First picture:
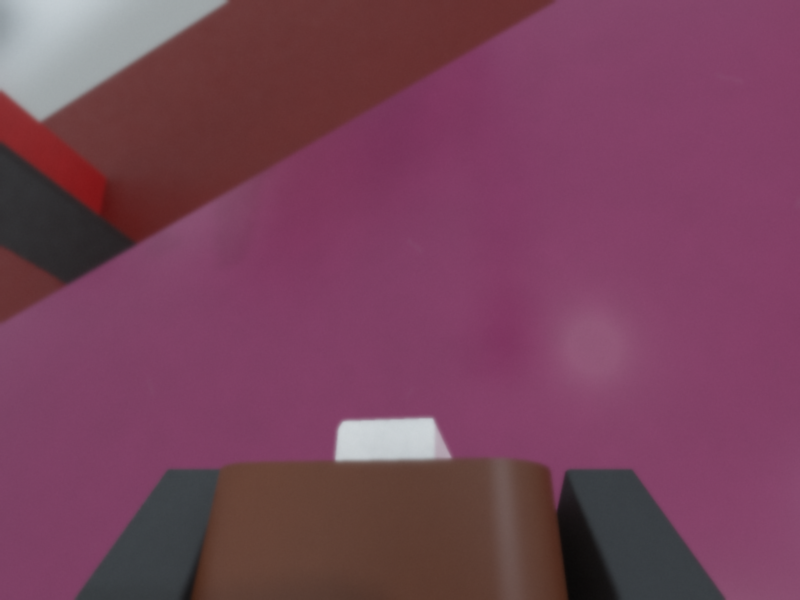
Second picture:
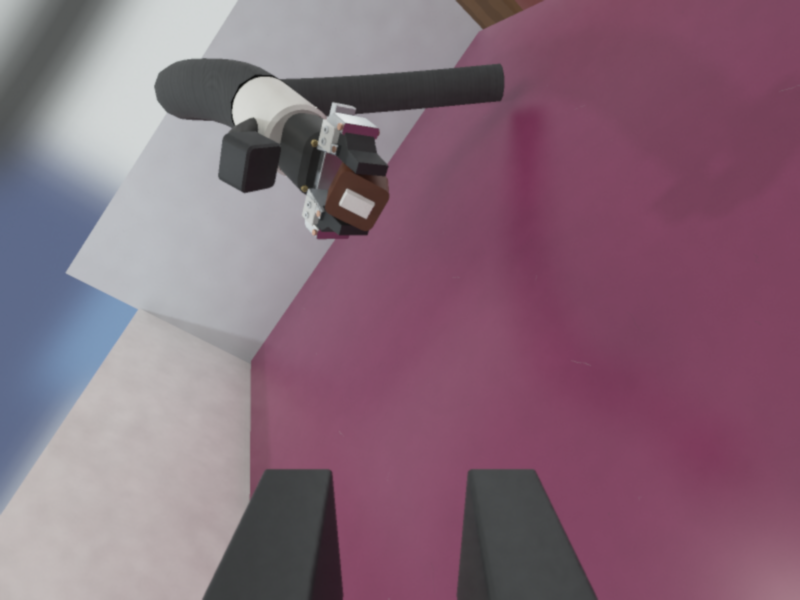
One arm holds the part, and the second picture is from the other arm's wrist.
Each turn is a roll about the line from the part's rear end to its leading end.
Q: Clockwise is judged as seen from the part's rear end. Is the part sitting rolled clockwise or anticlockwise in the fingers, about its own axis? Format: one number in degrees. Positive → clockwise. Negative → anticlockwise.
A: -11.9
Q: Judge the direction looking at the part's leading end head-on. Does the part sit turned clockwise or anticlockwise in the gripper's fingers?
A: clockwise
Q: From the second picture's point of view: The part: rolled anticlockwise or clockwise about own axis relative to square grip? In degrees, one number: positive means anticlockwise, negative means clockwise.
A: -11.9
